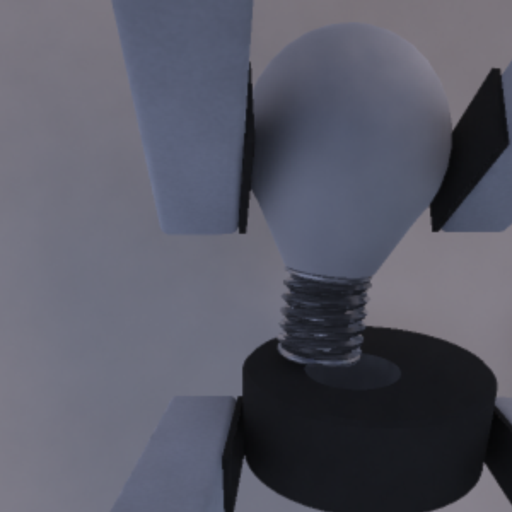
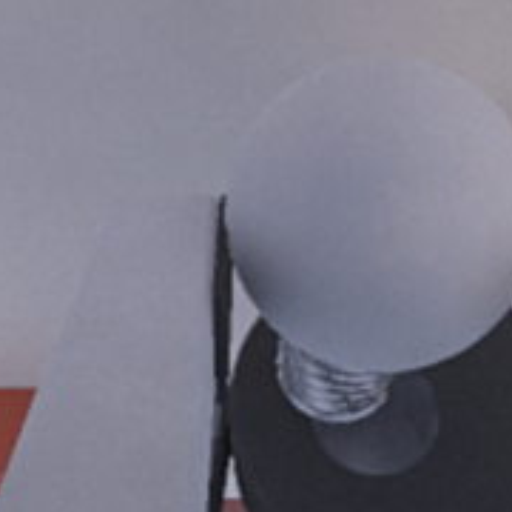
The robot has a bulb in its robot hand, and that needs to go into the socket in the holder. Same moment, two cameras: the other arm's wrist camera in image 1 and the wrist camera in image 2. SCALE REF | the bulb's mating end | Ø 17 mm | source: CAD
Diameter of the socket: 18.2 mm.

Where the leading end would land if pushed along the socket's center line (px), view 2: (333, 374)
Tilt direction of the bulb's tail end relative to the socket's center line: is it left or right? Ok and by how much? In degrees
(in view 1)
Right, 5 degrees
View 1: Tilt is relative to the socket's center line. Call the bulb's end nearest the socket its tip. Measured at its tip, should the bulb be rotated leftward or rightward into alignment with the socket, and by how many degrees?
Rightward, 5°
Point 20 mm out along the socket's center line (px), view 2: (388, 348)
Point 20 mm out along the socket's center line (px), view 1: (359, 264)
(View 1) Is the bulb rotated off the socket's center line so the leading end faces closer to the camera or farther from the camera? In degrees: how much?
Closer, 4 degrees
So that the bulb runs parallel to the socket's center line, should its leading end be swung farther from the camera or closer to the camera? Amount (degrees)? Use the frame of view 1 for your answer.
Farther, 4 degrees
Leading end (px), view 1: (318, 354)
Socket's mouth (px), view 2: (375, 412)
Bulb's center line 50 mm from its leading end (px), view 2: (400, 146)
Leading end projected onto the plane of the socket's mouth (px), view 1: (318, 359)
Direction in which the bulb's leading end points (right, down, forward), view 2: [-0.12, 0.60, 0.79]
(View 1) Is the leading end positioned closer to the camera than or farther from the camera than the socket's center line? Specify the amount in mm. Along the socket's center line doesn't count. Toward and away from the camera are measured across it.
Farther, 5 mm
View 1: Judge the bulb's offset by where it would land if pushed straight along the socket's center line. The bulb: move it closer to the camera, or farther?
Closer
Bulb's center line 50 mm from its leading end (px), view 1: (355, 66)
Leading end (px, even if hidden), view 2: (333, 371)
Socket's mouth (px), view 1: (352, 369)
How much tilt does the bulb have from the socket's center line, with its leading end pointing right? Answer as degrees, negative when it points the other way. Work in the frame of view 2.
-5
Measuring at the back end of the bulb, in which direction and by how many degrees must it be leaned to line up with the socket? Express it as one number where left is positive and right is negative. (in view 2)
+5°
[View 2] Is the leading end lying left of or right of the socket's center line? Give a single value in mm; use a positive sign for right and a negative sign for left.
-7
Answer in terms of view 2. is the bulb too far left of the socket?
yes
